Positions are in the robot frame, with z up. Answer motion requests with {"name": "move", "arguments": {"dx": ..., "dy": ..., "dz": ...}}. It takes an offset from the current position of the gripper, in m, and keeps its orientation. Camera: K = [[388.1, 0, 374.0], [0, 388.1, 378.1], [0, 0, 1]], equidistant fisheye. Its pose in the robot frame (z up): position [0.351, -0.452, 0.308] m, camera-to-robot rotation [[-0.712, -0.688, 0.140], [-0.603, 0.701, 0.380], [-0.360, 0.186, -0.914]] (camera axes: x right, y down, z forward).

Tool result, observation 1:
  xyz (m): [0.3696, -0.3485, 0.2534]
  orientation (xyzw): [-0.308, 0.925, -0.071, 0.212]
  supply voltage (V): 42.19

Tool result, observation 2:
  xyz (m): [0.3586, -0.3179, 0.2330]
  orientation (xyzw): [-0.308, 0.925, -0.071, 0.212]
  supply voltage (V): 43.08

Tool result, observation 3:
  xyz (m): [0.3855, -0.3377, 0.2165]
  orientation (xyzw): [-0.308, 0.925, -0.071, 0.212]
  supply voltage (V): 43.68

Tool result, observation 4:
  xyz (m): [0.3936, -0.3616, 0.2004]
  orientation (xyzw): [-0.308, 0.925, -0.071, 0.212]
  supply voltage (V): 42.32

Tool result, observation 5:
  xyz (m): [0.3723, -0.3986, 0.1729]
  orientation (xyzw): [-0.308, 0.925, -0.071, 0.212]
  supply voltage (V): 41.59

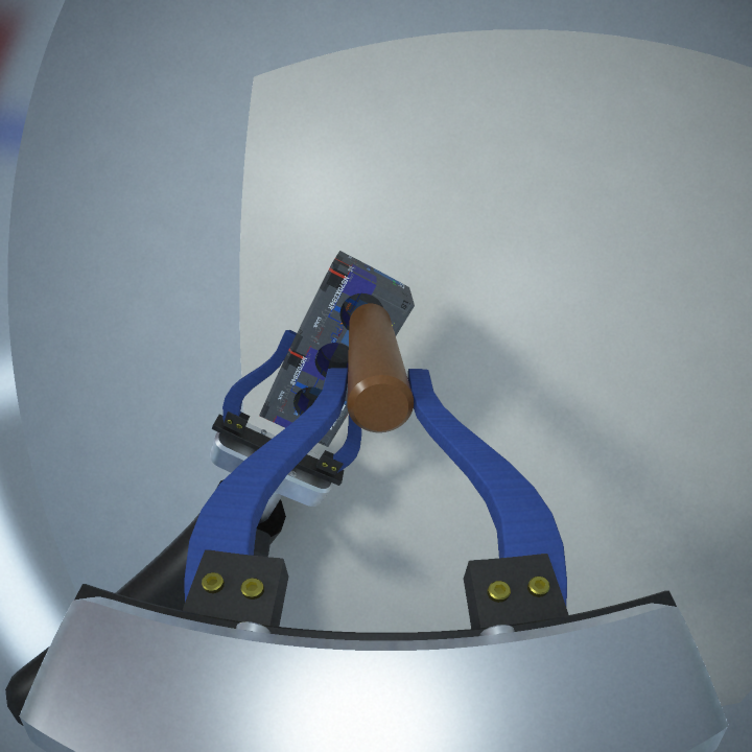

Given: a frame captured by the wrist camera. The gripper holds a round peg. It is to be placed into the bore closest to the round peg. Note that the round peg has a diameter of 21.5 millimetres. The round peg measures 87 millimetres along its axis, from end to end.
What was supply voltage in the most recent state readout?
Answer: 41.59 V
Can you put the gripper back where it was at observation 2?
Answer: {"name": "move", "arguments": {"dx": -0.0137, "dy": 0.0807, "dz": 0.0601}}
